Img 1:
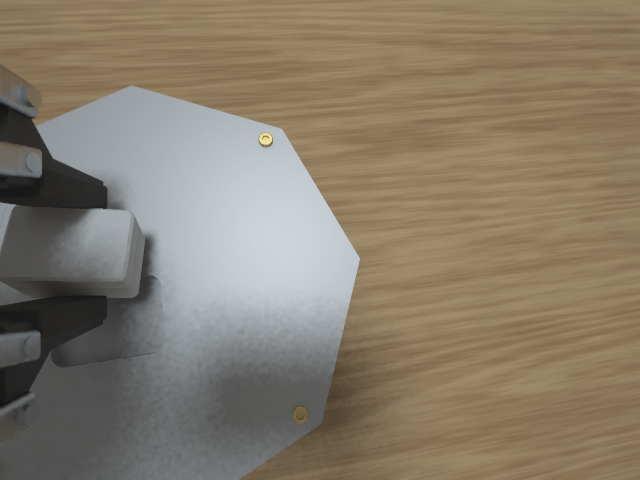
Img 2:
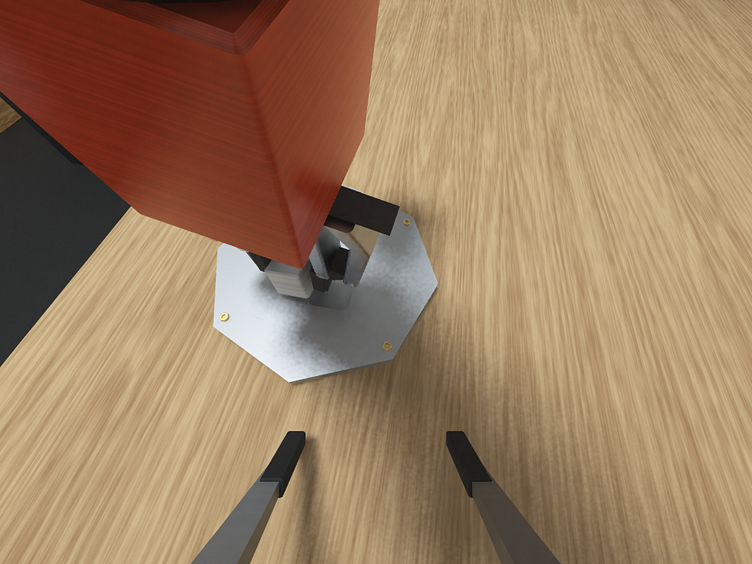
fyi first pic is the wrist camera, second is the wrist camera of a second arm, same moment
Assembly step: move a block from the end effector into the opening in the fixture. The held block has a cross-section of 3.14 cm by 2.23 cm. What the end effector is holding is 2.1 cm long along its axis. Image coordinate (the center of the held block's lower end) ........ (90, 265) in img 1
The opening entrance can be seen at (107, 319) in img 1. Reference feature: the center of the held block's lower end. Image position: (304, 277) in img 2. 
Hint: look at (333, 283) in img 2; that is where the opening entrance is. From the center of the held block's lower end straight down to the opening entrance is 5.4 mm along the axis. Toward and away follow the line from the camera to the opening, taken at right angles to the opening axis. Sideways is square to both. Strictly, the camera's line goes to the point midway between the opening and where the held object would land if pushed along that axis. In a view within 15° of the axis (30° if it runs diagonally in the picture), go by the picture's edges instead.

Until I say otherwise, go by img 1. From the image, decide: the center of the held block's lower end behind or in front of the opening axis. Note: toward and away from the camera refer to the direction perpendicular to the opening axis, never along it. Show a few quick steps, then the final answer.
Img 1: leading end at (90, 265), opening at (107, 319)
Img 2: leading end at (304, 277), opening at (333, 283)
Let g be the gap along the axis, d the offset away from img 1's camera, and s the offset downward in img 1
s ≈ -17.2 mm
In img 1 it looks 5.6 mm out along the axis: 0.39 g + 0.91 d + 0.14 s = 5.6
In img 2 it looks 7.6 mm out along the axis: 0.49 g - 0.68 d - 0.54 s = 7.6
Solving: g = 5.5 mm, d = 6.4 mm
=> behind
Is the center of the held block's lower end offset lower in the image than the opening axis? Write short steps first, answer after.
Leading end at (90, 265), opening at (107, 319)
Gap along the axis ≈ 5.4 mm
Pushed straight in, it lands at (98, 266)
Its miss has a component of 52.2 px toward the top of the picture
Scale that way ≈ 3.03 px/mm
Offset = 52.2 / 3.03 = 17.2 mm
=> no
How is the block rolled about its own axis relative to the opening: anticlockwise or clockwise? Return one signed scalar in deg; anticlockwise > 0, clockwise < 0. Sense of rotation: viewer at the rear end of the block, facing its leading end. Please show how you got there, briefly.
Across its leading end, its midline runs from (37, 264) to (139, 266)
Matched to the opening, that would run from (36, 269) to (140, 261)
So it's rolled about 7° clockwise
=> -7
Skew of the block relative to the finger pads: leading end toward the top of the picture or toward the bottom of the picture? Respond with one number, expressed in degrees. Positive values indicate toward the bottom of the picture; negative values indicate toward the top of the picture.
20
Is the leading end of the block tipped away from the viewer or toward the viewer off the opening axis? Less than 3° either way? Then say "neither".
away
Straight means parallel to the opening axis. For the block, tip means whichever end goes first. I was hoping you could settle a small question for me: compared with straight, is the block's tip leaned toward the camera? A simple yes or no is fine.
No
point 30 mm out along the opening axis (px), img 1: (55, 323)
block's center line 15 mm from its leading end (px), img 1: (75, 249)
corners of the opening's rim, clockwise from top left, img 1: (49, 287), (160, 273), (165, 351), (51, 369)
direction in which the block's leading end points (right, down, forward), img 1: [-0.26, 0.38, 0.89]
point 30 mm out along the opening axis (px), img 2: (328, 257)
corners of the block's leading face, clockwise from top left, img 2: (300, 259), (328, 263), (308, 298), (278, 293)
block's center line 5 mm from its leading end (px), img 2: (301, 272)
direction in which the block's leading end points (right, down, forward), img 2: [0.13, 0.65, 0.75]
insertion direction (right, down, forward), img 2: [-0.02, 0.49, 0.87]
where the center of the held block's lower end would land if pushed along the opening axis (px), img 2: (305, 281)
